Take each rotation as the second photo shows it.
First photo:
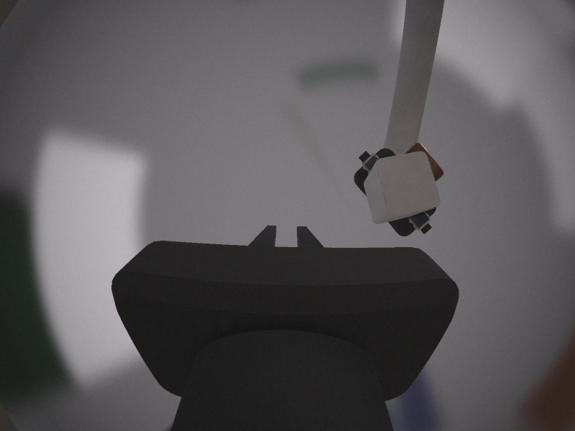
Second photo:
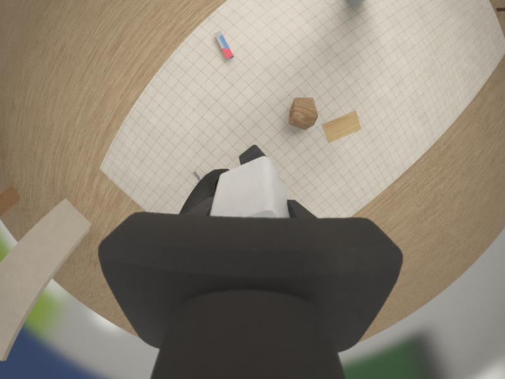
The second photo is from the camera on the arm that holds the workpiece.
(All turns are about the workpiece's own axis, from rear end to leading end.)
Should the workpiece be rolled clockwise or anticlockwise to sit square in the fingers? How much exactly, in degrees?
clockwise, 28°
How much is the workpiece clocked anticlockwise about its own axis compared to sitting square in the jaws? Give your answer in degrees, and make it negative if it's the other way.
+28
